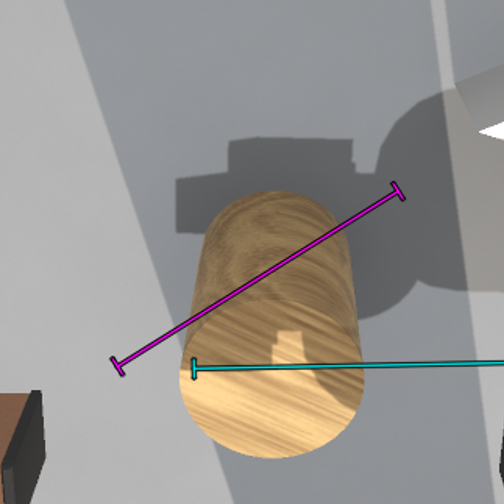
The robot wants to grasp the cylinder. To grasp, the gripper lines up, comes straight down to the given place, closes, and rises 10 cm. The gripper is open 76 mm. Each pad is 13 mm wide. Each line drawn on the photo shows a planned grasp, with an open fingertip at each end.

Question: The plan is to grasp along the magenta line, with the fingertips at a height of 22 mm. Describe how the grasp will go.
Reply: It's held firmly, and lifts cleanly.
